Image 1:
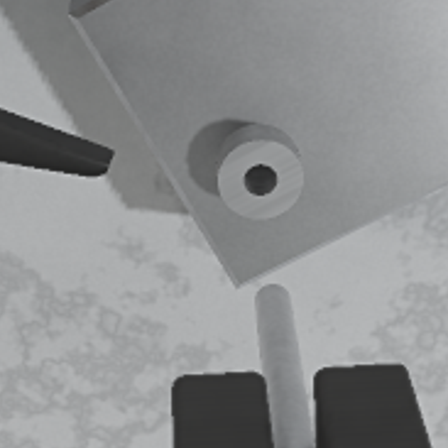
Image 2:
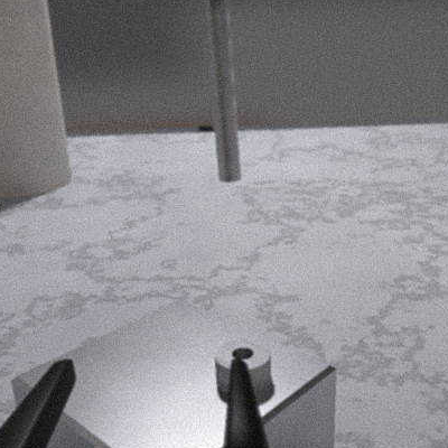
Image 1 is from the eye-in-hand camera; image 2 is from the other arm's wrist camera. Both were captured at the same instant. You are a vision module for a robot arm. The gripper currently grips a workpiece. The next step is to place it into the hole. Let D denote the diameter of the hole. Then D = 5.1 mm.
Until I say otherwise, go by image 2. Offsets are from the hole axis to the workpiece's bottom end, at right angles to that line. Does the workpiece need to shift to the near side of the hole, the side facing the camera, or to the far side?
far

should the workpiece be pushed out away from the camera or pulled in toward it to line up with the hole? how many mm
pushed out away from the camera, 1.5 mm

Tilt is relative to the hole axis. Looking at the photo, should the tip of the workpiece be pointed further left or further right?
It should be pointed further left.

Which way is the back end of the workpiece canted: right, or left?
It's canted left.
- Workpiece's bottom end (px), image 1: [272, 300]
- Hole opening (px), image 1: [260, 180]
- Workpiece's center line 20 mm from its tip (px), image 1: [283, 379]
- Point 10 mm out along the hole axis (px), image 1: [264, 207]
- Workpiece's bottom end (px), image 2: [230, 178]
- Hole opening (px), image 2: [242, 353]
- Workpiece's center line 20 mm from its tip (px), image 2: [221, 75]
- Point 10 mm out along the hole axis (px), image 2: [241, 314]
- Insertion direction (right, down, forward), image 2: [0.01, 0.93, 0.38]
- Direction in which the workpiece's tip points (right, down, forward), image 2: [0.05, 0.91, 0.40]
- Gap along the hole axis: 41.6 mm
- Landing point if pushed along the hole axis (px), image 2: [237, 357]
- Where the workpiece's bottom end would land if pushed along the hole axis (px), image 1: [253, 170]
